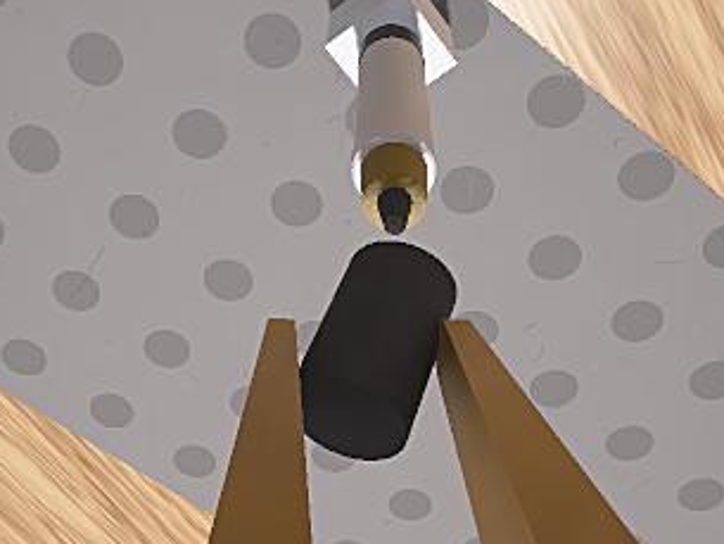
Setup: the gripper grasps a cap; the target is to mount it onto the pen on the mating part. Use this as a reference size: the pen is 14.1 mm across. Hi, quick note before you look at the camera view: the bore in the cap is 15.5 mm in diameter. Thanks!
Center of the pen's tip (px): (395, 225)
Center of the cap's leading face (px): (402, 282)
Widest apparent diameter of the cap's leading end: 113 px
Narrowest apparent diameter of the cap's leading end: 76 px
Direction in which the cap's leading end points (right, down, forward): [0.36, -0.65, 0.67]
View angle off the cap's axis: 47 deg
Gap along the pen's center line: 26.4 mm
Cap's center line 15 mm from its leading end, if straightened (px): (404, 337)
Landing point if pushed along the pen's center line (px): (399, 205)
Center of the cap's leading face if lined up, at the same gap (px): (396, 303)
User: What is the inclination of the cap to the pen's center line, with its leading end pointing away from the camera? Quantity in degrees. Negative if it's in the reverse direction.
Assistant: -12
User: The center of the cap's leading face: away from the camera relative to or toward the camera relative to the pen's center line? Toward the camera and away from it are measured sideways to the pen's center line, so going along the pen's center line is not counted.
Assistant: Toward
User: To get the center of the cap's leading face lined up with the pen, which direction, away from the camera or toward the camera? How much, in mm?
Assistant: 4.2 mm away
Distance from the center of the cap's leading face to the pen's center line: 4.3 mm
